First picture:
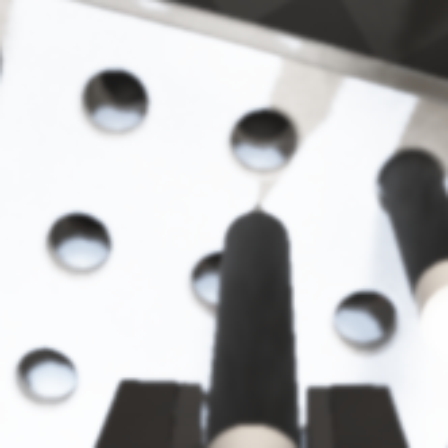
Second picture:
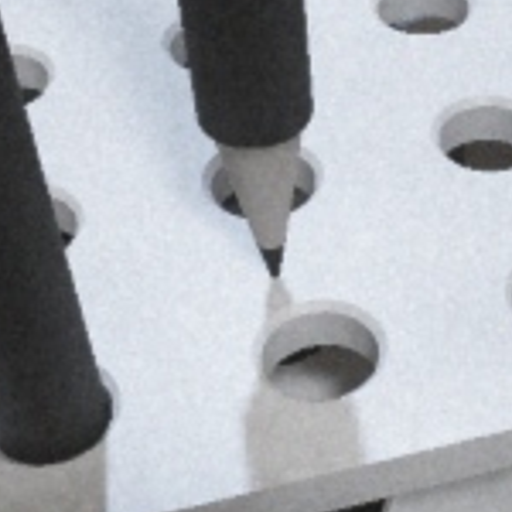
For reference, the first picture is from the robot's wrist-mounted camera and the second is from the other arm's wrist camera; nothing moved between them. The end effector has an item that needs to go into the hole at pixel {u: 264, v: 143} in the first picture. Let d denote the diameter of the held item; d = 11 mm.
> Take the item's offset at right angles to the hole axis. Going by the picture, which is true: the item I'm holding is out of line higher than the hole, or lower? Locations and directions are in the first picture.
lower
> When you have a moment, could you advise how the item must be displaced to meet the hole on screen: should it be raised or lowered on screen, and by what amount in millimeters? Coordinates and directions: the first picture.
Raised, 11.4 mm
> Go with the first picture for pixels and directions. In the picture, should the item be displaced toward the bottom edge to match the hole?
No
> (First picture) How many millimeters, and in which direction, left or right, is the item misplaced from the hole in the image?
1.1 mm, left
